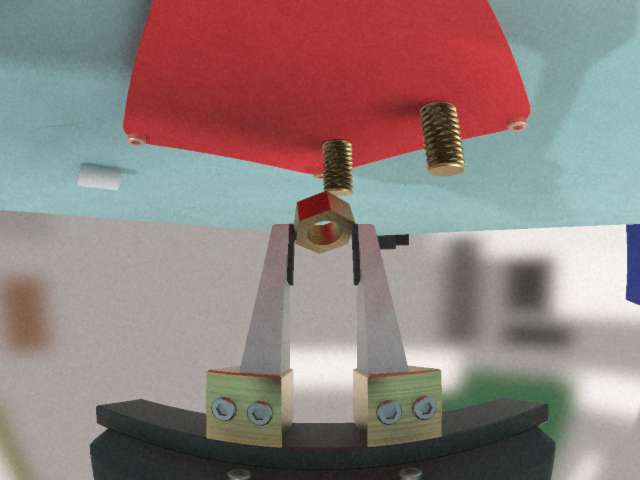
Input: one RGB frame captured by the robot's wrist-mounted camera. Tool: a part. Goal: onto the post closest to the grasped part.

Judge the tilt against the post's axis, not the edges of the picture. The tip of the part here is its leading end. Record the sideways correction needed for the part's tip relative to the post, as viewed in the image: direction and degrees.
Right, 9°
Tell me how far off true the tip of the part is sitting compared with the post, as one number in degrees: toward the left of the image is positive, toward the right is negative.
9°
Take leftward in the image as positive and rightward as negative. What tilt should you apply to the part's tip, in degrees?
-9°
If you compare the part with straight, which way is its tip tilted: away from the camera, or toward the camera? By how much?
Away from the camera, 38 degrees
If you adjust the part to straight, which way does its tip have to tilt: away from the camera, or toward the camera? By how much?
Toward the camera, 38 degrees
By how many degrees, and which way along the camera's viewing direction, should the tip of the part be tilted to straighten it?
38° toward the camera
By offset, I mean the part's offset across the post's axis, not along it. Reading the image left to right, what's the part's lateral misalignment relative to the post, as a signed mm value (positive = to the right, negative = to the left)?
-5.5 mm
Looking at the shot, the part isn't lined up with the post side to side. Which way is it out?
Left
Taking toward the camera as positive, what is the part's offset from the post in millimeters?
2.5 mm
